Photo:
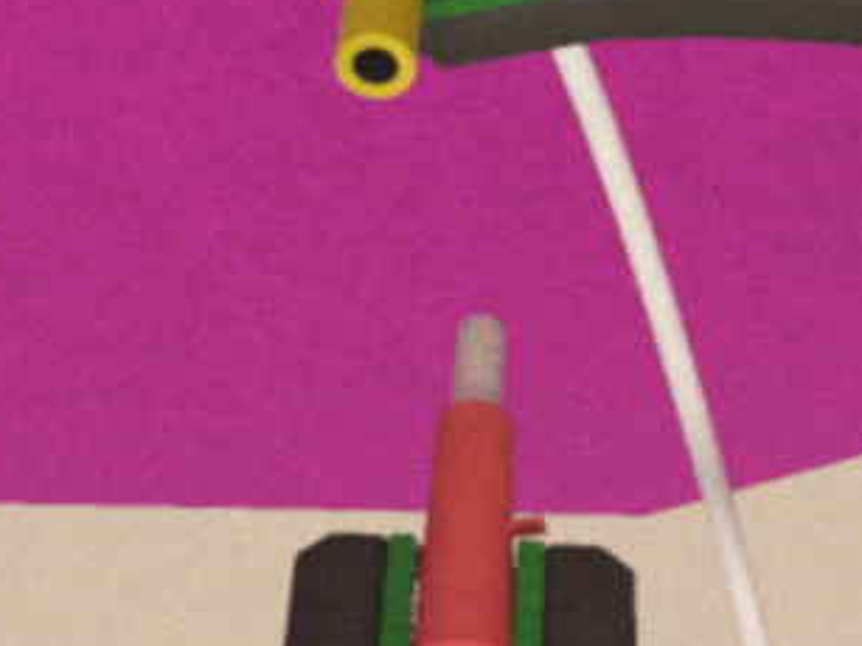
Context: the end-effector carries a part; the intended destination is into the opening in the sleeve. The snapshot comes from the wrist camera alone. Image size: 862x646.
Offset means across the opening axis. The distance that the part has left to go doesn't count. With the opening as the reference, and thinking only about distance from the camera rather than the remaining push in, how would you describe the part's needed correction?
Closer to the camera

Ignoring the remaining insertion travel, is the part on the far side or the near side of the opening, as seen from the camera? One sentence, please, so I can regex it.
It is on the far side.

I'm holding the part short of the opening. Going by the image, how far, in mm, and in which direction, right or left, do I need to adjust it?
11 mm, left

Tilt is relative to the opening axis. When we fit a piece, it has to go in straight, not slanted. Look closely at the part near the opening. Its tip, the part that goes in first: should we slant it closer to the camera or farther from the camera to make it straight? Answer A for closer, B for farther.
A

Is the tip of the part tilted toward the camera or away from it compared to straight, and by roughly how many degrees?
Away from the camera, 3°

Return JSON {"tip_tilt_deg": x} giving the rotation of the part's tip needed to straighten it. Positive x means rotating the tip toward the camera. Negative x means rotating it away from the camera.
{"tip_tilt_deg": 3}
